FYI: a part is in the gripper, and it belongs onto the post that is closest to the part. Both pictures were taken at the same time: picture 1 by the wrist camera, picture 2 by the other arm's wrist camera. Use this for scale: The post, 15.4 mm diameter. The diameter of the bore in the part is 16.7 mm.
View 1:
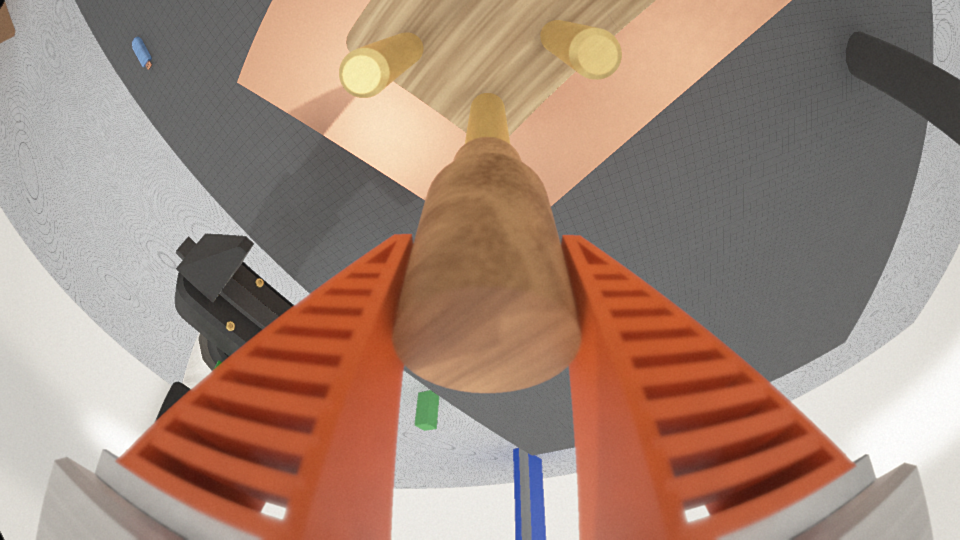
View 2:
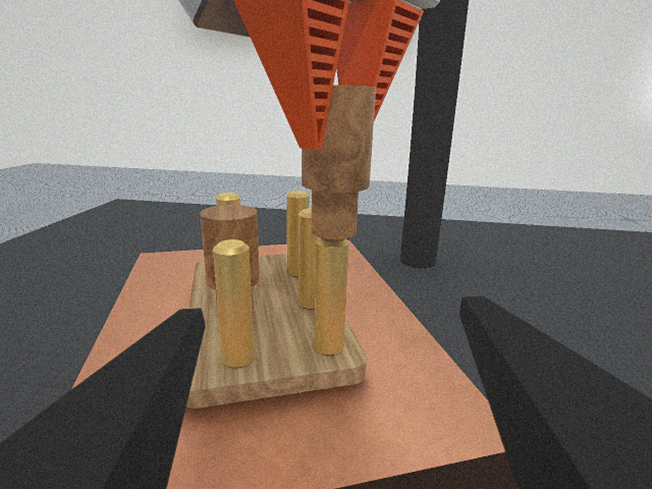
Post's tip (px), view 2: (332,237)
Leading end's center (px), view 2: (333,232)
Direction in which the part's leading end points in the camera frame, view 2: [-0.03, 0.94, 0.35]
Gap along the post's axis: 0.0030 m
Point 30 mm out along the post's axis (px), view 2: (334,173)
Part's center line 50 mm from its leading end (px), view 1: (486,293)
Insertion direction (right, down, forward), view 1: [0.01, -0.69, 0.73]
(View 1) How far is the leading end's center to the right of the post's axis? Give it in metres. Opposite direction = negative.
0.0000
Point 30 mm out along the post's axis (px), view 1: (487,218)
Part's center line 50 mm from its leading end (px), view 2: (337,118)
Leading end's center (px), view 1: (487,168)
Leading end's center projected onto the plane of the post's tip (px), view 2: (333,238)
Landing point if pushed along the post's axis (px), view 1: (487,164)
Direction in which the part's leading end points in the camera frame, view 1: [0.01, -0.69, 0.73]
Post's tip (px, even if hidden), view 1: (487,162)
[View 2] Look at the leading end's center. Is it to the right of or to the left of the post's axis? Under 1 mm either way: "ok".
ok
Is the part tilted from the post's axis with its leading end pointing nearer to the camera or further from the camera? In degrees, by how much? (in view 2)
0.0 degrees
